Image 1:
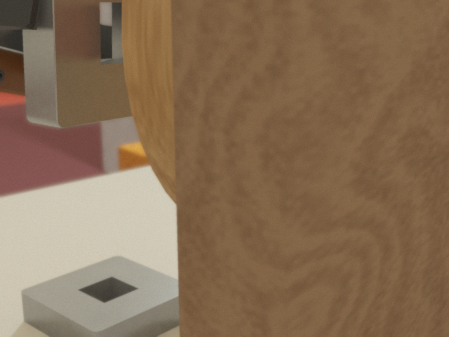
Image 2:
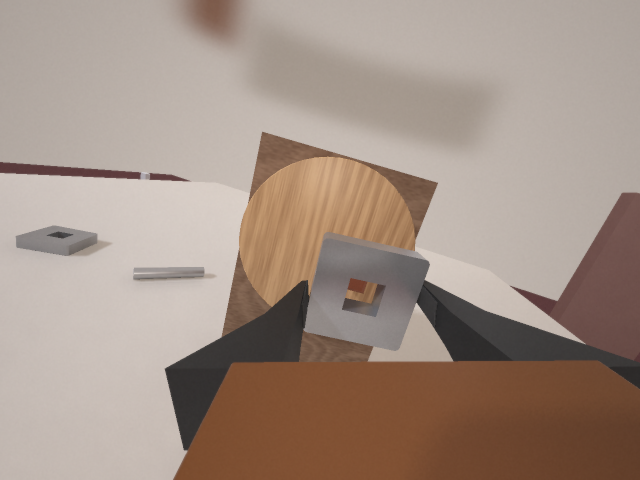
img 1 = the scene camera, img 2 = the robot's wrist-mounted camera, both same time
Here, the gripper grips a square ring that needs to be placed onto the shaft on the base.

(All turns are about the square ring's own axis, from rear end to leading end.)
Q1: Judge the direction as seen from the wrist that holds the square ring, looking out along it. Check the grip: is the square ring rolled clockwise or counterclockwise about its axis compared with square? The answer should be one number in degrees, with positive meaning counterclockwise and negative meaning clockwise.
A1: -15
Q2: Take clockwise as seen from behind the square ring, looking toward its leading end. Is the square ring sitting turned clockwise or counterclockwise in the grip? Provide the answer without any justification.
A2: Clockwise
